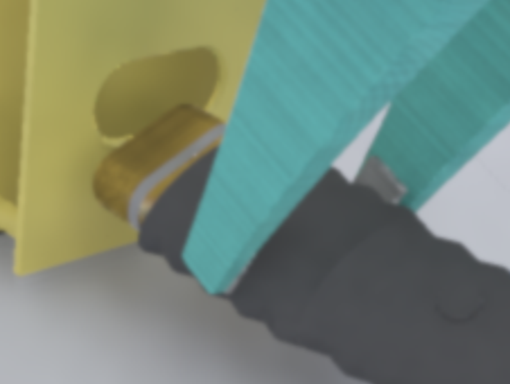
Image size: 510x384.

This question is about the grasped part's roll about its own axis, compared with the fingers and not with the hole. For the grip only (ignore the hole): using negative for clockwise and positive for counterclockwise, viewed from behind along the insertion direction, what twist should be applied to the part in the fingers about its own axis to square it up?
-30°
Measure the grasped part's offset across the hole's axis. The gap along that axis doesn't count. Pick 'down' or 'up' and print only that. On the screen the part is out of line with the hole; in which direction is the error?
down
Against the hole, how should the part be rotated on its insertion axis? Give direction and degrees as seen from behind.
Clockwise 23°
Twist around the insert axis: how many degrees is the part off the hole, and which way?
23°, counterclockwise
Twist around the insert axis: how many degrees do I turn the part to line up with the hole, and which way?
23°, clockwise
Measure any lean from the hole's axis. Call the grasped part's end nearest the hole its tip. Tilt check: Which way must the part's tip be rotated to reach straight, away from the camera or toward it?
The tip must be rotated 2° away from the camera.
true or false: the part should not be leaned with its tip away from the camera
false
